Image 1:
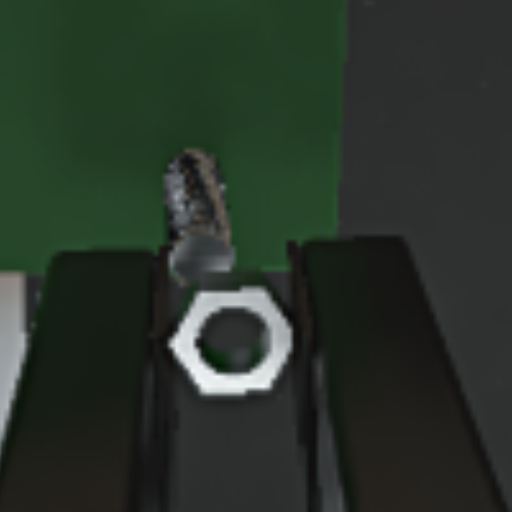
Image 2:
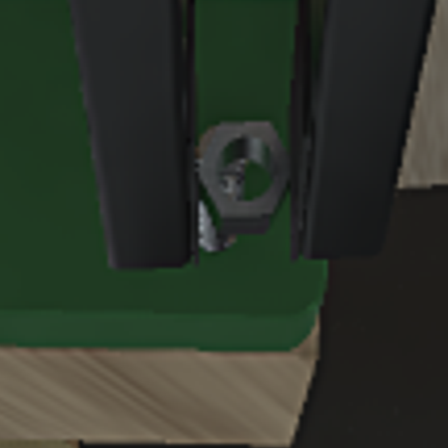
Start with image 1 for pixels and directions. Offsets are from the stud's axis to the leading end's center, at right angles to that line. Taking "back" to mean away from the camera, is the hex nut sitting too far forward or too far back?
too far back
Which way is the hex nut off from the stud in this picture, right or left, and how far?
Right, 2.0 mm
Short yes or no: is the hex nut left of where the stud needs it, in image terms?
No
